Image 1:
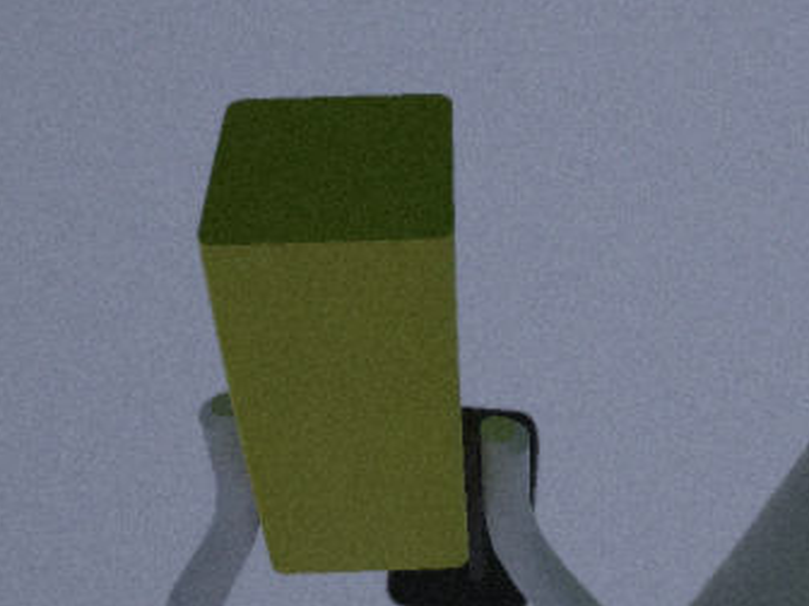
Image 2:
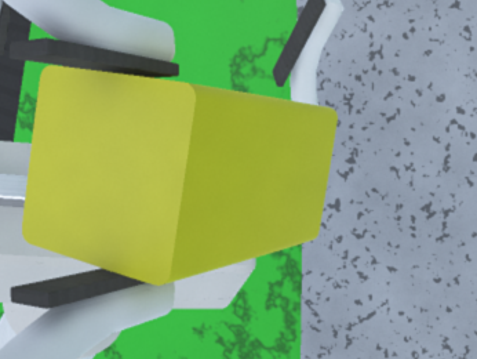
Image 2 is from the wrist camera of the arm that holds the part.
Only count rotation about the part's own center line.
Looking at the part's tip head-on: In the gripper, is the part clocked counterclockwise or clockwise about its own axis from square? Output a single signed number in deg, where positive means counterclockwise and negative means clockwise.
+10

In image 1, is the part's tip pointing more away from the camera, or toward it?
Toward

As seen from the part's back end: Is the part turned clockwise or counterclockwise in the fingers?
Clockwise

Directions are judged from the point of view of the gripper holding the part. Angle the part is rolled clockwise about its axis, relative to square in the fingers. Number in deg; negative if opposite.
+10

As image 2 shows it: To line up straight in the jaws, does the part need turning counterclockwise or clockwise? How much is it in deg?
10 degrees counterclockwise
